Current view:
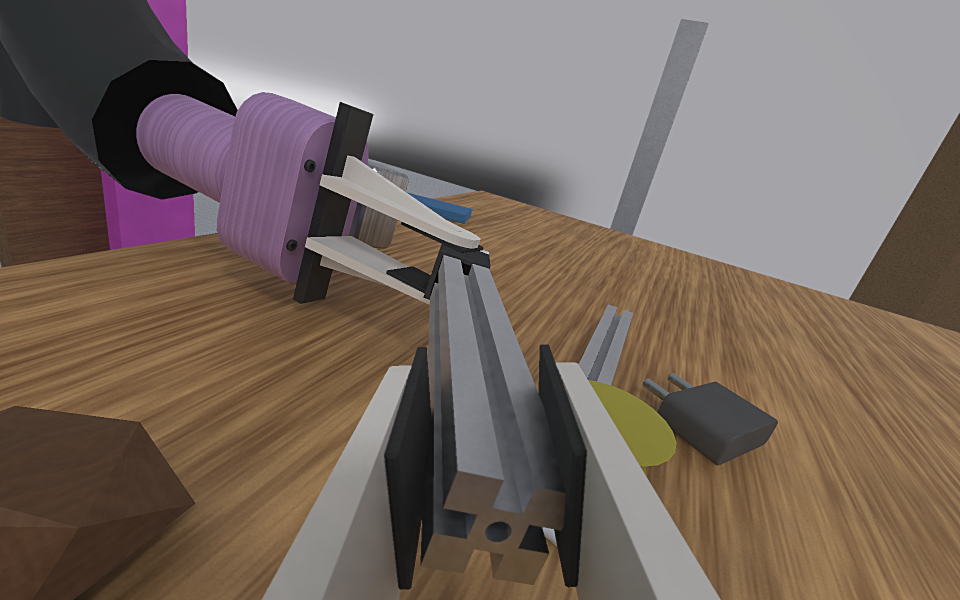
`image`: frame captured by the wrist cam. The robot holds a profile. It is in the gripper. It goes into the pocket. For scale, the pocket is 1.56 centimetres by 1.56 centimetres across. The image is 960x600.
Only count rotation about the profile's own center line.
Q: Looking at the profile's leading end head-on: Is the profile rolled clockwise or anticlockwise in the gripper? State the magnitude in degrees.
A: 20° anticlockwise
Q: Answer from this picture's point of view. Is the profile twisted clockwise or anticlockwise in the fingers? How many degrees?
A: 20° clockwise
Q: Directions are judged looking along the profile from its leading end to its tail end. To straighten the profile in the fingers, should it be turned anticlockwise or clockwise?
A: clockwise
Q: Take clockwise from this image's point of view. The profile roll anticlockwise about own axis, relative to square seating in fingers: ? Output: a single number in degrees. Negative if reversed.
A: -20
